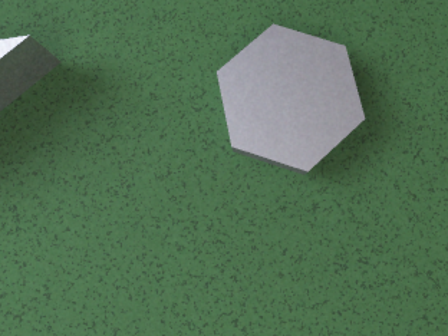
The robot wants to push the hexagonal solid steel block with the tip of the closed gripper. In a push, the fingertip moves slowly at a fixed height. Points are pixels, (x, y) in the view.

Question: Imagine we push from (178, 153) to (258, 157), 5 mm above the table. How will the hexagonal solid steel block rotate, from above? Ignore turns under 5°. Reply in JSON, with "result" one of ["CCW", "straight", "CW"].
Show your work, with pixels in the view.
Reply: In the view, it goes mostly right.
The center of mass is at (288, 99).
The push's line passes below the center of mass.
Pushing right, below the center of mass, turns it counterclockwise.
Answer: {"result": "CCW"}
